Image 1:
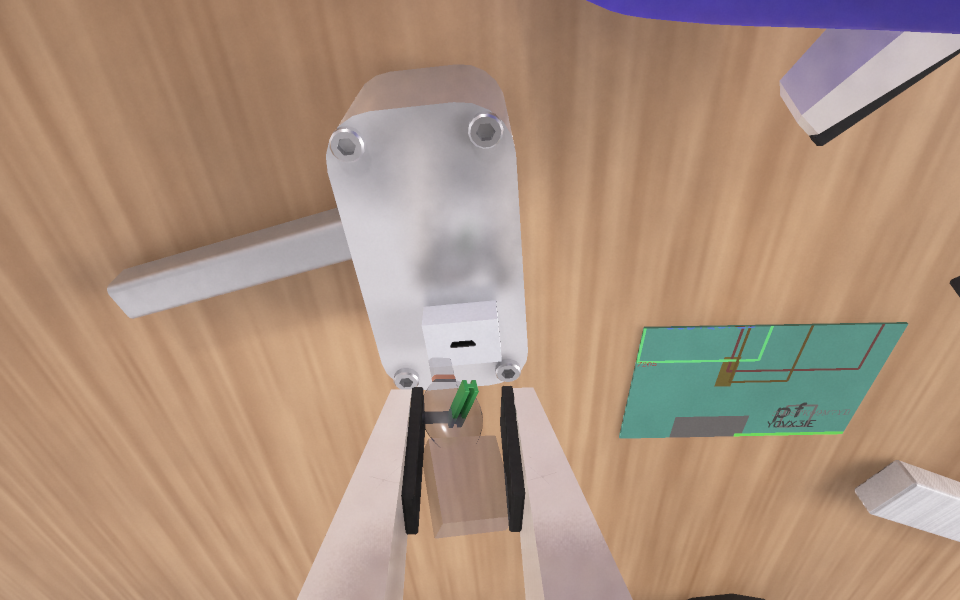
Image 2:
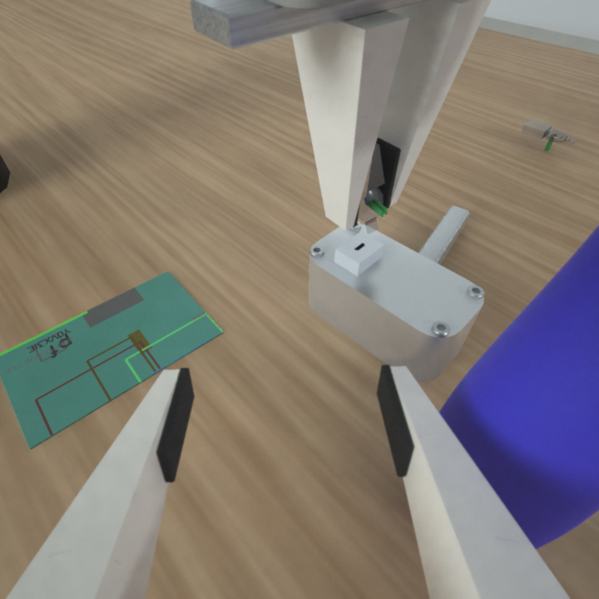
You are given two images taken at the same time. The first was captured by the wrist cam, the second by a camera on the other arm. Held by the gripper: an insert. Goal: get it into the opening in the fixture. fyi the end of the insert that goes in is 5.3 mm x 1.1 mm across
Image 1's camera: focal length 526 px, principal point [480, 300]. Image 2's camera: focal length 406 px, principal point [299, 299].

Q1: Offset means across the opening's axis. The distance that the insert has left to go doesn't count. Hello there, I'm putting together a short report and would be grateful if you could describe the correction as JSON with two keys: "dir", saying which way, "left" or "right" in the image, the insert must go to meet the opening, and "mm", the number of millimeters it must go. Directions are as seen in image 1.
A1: {"dir": "right", "mm": 5}

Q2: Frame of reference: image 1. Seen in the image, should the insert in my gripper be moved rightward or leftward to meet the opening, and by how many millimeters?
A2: Rightward, 5 mm

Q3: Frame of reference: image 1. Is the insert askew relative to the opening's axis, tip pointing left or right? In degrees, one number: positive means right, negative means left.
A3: -12

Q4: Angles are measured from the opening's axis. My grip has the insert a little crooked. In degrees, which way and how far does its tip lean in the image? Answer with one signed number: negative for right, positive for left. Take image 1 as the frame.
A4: 12°

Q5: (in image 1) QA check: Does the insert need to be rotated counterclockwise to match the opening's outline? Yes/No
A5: Yes

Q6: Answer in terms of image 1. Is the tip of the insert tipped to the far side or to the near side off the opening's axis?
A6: near side

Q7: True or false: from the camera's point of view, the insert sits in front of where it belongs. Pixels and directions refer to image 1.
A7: True

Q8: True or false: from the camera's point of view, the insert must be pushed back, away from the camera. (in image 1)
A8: True
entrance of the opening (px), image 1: [462, 344]
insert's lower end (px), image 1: [440, 359]
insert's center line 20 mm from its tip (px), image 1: [457, 440]
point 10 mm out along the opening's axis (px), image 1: [462, 374]
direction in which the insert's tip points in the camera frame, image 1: [-0.22, -0.71, 0.67]
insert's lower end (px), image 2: [373, 231]
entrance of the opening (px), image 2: [360, 246]
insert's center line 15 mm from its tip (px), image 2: [367, 201]
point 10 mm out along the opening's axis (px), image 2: [362, 227]
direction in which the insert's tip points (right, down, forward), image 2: [0.27, 0.66, 0.70]
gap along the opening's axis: 7 mm
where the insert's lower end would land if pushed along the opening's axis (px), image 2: [370, 244]
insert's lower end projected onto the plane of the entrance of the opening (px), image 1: [441, 338]

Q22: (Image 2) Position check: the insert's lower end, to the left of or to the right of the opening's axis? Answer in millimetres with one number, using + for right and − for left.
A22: 4

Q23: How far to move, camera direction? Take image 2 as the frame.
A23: 3 mm toward the camera.
